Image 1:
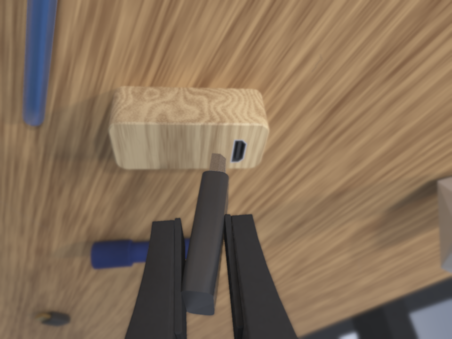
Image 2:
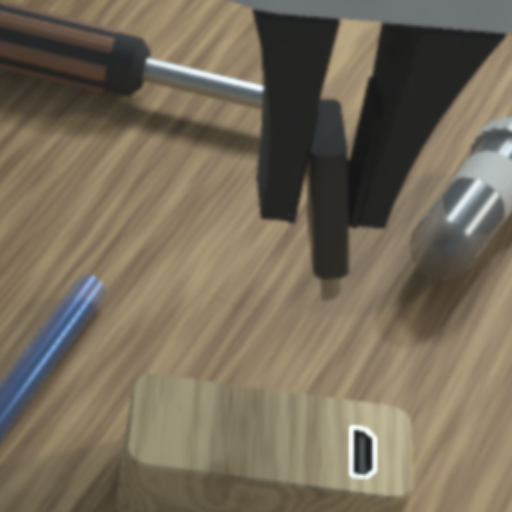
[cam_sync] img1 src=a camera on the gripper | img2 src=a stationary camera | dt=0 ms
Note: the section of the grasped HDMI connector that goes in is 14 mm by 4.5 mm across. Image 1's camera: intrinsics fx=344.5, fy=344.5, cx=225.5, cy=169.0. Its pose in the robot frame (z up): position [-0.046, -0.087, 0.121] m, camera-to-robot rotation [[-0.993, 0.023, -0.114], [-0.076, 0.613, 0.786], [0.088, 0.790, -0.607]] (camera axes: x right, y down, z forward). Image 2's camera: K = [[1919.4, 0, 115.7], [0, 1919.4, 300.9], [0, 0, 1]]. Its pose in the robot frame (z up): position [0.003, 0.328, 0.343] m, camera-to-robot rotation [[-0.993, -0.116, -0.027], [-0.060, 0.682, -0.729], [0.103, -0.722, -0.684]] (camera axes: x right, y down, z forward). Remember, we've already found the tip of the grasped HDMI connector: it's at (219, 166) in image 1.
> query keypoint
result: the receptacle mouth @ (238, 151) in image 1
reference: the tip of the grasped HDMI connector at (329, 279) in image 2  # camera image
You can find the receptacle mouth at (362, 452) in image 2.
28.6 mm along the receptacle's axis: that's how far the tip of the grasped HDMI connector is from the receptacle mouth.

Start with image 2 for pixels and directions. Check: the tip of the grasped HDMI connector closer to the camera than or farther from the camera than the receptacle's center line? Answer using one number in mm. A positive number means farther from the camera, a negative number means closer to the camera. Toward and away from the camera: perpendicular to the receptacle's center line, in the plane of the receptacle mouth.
22.6
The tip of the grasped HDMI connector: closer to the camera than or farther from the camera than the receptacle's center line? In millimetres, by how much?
Farther, 22.6 mm
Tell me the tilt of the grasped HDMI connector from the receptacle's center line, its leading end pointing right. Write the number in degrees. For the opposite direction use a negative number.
11
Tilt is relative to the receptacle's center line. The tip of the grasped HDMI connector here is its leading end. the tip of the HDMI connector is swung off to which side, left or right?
right
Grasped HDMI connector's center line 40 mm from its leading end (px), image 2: (326, 143)
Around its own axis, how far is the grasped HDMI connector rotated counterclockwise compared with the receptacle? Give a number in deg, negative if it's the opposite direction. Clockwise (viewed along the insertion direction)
5
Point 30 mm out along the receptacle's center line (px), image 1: (247, 209)
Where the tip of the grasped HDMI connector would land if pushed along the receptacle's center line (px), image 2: (307, 367)
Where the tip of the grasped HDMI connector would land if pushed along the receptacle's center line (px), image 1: (213, 108)
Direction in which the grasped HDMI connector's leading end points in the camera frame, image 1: [0.11, -0.79, 0.61]
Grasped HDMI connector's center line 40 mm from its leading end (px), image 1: (201, 286)
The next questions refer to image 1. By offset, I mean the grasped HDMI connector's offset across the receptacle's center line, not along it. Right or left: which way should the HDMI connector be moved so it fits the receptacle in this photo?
right
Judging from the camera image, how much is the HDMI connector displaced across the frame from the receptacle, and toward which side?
8.1 mm toward the left
